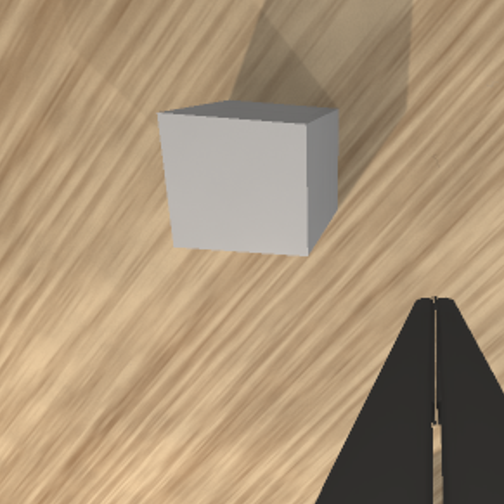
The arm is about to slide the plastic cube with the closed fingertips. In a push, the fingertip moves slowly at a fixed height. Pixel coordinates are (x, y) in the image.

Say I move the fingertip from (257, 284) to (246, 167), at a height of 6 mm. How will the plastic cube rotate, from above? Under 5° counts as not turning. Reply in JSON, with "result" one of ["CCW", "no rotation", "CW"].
{"result": "CW"}
